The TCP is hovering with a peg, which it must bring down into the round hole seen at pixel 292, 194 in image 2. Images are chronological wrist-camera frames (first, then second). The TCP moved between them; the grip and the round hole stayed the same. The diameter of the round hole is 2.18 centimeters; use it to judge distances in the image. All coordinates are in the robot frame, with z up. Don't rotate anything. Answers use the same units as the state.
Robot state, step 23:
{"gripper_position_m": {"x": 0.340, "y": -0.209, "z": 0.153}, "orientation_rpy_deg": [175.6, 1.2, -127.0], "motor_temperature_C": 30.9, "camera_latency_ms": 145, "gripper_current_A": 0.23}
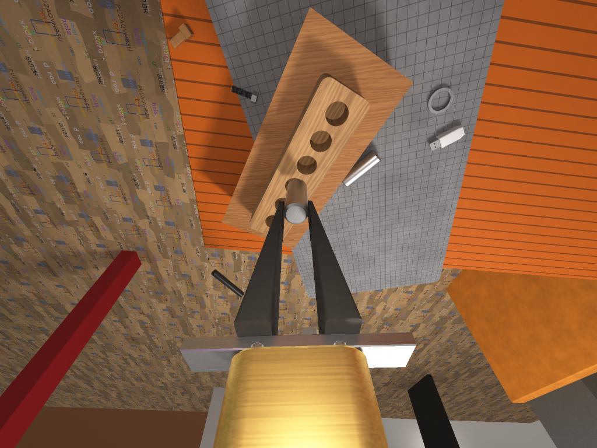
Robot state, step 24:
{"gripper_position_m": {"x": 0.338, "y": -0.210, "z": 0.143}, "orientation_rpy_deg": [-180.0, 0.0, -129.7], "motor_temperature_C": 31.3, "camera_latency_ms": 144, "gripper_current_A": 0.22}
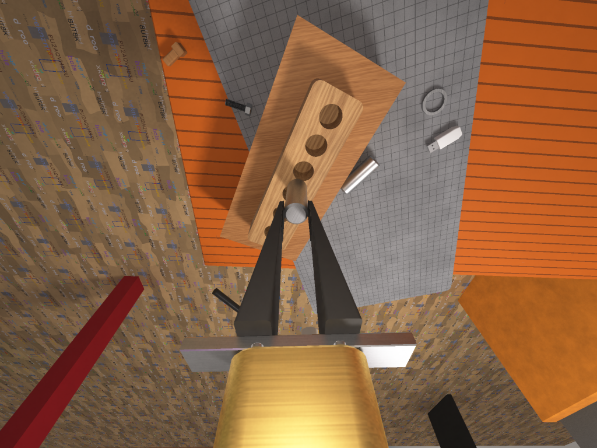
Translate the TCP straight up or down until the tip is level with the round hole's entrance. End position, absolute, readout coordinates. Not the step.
{"x": 0.338, "y": -0.210, "z": 0.138}
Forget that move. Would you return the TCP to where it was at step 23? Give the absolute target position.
{"x": 0.340, "y": -0.209, "z": 0.153}
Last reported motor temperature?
31.3 C
